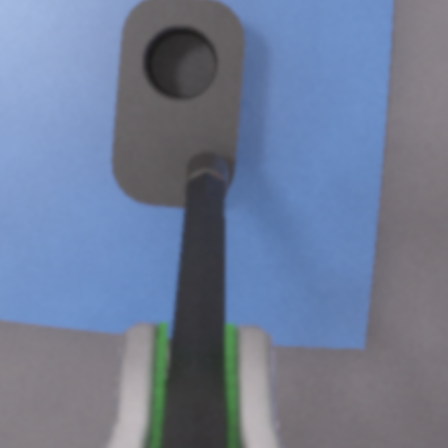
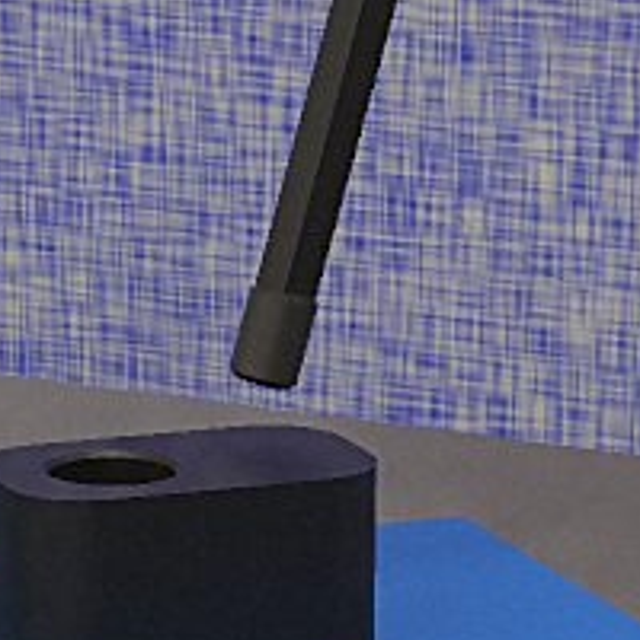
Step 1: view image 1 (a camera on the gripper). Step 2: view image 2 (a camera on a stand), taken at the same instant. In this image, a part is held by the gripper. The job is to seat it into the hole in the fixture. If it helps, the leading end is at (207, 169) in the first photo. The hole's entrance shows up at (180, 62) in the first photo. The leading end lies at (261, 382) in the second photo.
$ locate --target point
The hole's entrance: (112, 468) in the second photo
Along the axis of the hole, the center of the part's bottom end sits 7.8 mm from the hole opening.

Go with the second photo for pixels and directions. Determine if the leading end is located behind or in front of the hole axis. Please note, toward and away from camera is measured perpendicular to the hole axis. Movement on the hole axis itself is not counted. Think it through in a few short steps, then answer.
Leading end at (261, 382), hole at (112, 468)
Gap along the axis ≈ 7.8 mm
Pushed straight in, it lands at (260, 437)
Its miss has a component of 31.3 px away from the viewer
Scale that way ≈ 1.86 px/mm
Offset = 31.3 / 1.86 = 16.8 mm
Answer: Behind
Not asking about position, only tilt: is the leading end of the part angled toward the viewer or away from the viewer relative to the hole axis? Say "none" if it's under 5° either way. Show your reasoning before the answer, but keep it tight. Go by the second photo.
If it were straight, the part would be seen about 76° from end-on
It's seen about 83° from end-on
Its tail end leans 83 - 76 = 7° away from the viewer, so its leading end points toward the viewer
Answer: Toward
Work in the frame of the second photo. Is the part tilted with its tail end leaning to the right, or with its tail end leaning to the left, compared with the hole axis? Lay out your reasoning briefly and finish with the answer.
Leading end at (261, 382)
30 mm back along its center line: (318, 169)
If it were straight, that would be at (263, 165)
The difference has a component of 55.9 px to the right
At about 7.43 px/mm, that's 55.9 / 7.43 = 7.5 mm
Its tail end leans asin(7.5 / 30) = 14° that way, so its leading end points to the left
Answer: Right
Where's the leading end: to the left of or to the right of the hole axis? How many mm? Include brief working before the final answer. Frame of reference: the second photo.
Leading end at (261, 382), hole at (112, 468)
Gap along the axis ≈ 7.8 mm
Pushed straight in, it lands at (260, 437)
Its miss has a component of 148.0 px to the right
Scale that way ≈ 7.42 px/mm
Offset = 148.0 / 7.42 = 19.9 mm
Answer: Right, 19.9 mm
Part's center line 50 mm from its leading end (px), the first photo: (202, 268)
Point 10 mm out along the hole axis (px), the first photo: (178, 61)
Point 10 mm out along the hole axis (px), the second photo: (112, 395)
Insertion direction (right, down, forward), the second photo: [-0.01, 0.96, 0.29]
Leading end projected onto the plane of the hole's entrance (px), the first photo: (207, 166)
